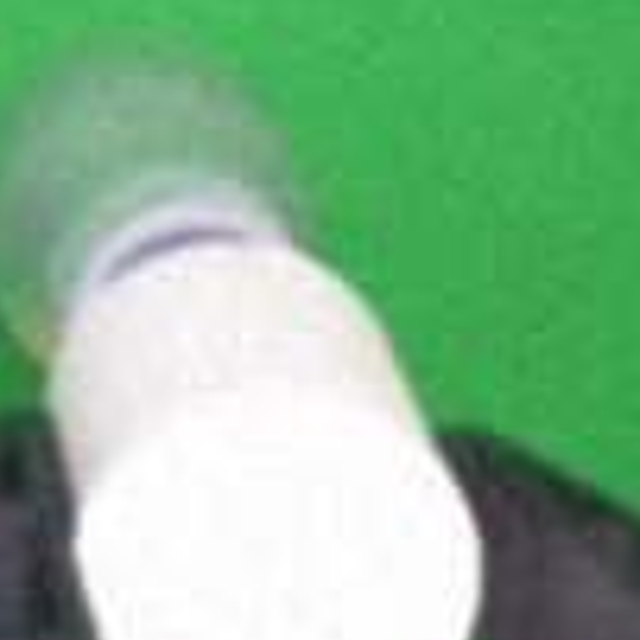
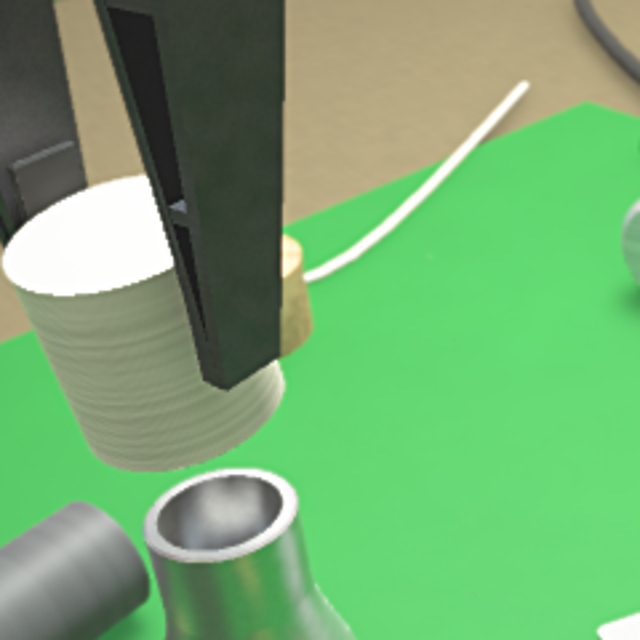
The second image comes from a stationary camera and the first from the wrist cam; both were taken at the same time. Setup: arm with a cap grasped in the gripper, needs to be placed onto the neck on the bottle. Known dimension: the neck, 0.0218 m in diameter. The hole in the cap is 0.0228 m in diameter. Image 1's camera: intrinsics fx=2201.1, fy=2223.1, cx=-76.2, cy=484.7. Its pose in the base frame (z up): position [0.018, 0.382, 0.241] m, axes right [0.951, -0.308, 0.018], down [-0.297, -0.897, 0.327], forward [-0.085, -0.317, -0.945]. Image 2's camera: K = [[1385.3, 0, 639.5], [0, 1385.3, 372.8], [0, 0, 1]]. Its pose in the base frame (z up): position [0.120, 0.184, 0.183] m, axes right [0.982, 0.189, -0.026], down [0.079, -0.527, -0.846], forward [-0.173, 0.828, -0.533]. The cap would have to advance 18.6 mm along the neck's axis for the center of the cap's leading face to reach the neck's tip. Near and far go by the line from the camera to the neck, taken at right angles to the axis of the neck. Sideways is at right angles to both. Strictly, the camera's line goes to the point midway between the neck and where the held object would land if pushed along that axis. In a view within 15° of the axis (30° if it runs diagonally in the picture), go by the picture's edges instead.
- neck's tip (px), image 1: [194, 330]
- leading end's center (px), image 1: [219, 409]
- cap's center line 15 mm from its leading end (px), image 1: [243, 498]
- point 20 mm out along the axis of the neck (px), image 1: [229, 400]
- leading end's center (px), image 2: [186, 407]
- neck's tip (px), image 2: [220, 511]
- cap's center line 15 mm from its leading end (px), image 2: [150, 318]
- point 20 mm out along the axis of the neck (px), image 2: [193, 395]
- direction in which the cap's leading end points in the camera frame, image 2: [0.11, 0.78, 0.61]
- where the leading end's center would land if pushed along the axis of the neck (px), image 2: [212, 515]
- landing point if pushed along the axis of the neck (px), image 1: [188, 344]
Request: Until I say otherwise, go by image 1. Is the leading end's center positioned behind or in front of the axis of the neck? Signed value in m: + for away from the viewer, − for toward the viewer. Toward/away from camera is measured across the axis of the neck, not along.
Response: +0.0008
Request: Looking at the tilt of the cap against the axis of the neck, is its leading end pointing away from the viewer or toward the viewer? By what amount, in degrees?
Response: 6 degrees toward
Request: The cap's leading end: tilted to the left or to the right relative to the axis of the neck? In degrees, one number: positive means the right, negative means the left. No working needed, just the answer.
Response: +5
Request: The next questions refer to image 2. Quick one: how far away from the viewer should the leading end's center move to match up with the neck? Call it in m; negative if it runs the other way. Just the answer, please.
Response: +0.0004
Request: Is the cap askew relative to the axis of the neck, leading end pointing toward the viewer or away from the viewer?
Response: away
